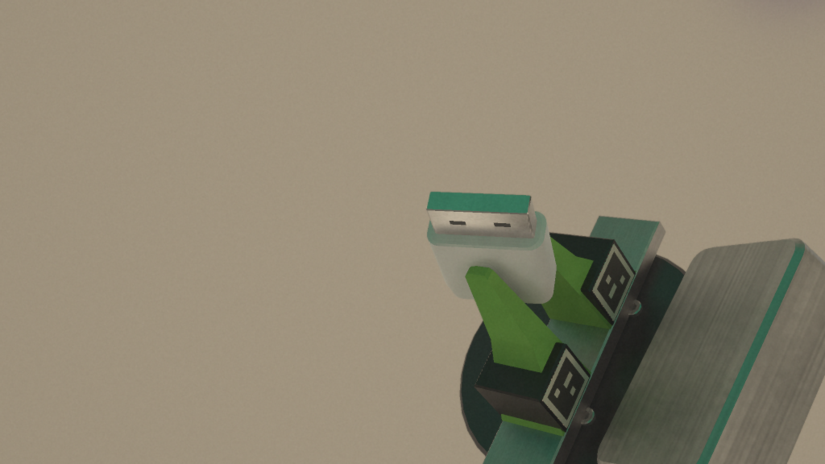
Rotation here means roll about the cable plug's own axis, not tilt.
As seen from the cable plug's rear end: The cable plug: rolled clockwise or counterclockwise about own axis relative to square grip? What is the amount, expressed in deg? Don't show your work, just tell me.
16° clockwise
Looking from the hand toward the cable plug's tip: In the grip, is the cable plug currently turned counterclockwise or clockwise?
clockwise
